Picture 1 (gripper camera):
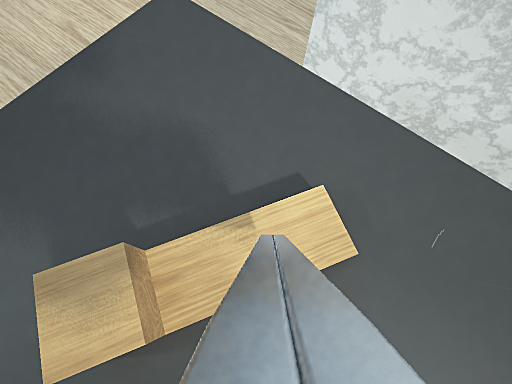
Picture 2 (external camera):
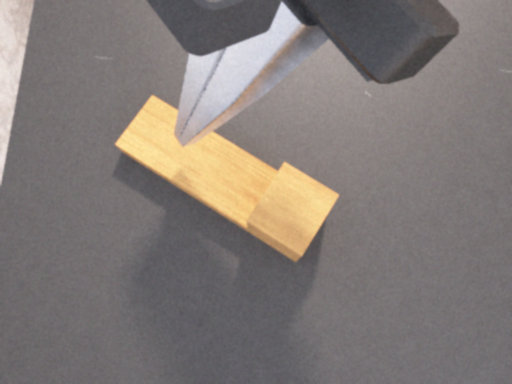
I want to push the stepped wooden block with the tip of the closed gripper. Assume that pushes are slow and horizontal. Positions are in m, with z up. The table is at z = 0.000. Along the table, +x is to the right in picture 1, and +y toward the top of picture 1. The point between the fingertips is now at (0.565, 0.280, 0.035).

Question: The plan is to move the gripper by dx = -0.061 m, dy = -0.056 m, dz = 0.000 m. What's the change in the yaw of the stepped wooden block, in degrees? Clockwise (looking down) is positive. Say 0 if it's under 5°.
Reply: 0
